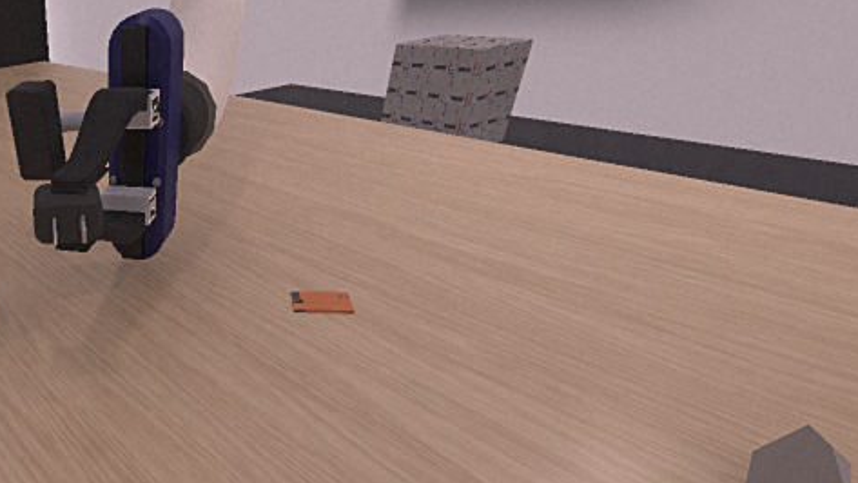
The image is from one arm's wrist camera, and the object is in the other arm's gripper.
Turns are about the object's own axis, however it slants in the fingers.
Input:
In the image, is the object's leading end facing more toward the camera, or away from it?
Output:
toward
